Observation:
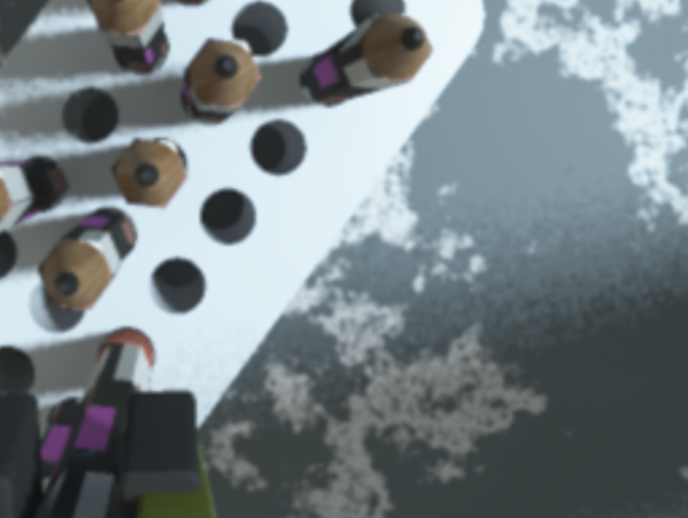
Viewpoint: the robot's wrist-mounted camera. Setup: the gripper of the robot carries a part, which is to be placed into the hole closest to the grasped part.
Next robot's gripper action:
It's lined up and straight, so guide it straight in.
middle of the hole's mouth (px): (126, 355)
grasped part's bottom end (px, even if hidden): (126, 355)
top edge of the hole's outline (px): (126, 326)
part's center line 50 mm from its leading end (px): (103, 444)
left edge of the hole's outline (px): (97, 355)
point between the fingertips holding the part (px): (87, 485)
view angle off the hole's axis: 12°
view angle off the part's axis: 12°
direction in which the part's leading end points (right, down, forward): [0.00, 0.04, 1.00]
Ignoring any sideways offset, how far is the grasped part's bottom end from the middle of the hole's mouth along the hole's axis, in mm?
Hard to tell from nearly end-on: about 0 to 10 mm. A side view would settle it.
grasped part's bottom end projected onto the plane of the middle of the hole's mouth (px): (126, 355)
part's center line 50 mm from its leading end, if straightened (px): (103, 444)
